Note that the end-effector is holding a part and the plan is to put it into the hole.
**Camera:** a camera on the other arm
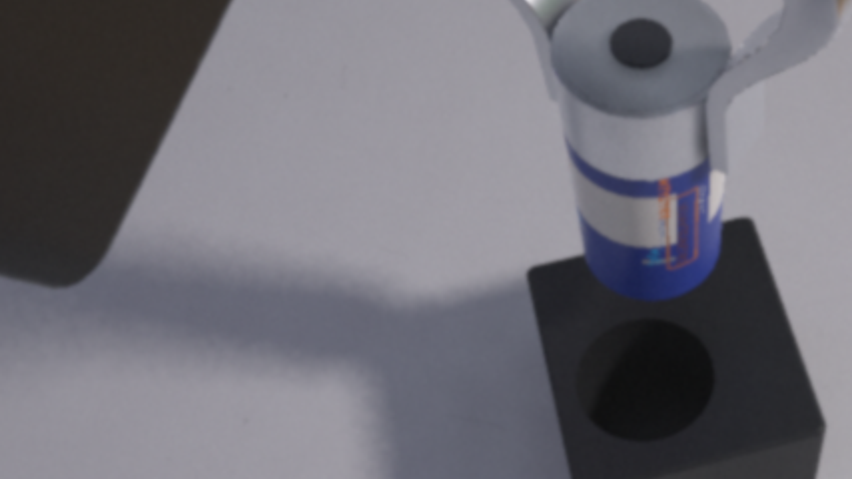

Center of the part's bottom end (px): (651, 242)
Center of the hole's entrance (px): (645, 378)
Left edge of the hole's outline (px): (575, 389)
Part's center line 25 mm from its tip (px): (648, 175)
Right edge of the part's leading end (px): (718, 233)
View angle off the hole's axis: 29°
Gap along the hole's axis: 24.1 mm
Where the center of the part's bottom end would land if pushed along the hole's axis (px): (659, 297)
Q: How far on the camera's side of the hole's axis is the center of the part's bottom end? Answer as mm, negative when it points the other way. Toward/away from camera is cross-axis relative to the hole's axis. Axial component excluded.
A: -23.4
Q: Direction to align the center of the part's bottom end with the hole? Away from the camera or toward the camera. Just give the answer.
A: Toward
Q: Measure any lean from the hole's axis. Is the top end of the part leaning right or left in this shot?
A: Right.
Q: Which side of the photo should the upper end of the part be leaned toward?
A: The left.
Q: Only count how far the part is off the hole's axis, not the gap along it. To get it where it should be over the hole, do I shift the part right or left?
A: left
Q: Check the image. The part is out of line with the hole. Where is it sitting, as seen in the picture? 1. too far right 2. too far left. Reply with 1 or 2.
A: 1
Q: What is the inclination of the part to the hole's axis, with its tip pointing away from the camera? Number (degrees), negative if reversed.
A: +2
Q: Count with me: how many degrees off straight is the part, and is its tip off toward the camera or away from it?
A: 2 degrees, away from the camera.
